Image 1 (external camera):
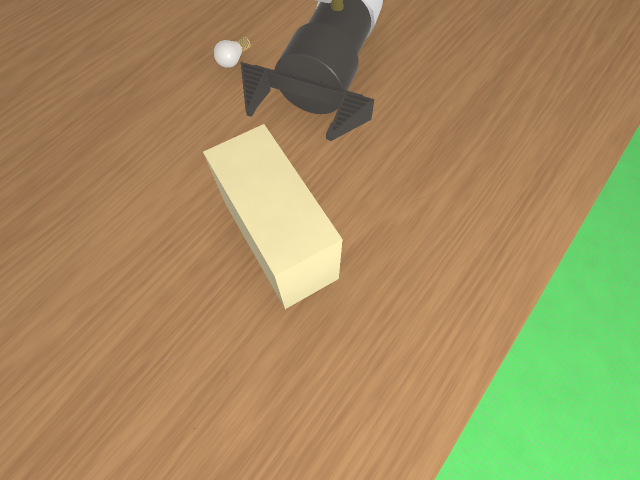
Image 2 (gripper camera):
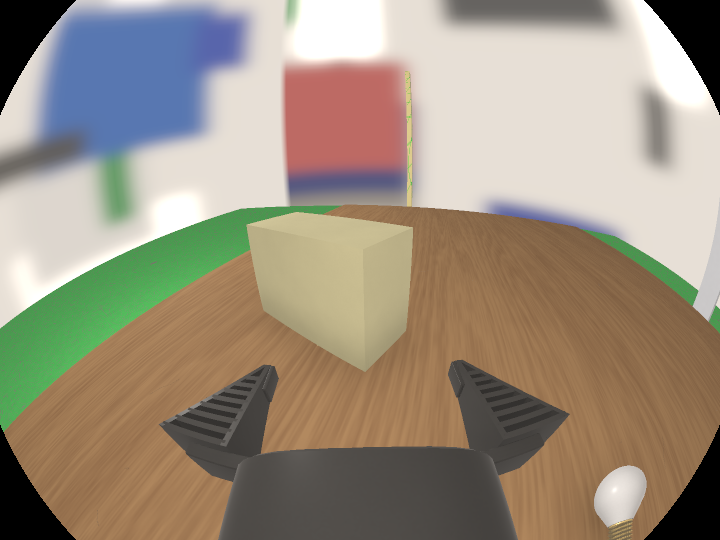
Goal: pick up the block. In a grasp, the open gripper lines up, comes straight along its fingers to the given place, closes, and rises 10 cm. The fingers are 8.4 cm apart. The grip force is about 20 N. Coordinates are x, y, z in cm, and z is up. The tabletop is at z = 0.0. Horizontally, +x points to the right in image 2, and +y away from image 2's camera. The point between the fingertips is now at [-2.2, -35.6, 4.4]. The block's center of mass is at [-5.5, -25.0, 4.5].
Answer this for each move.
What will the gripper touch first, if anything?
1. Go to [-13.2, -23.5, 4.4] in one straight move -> The block
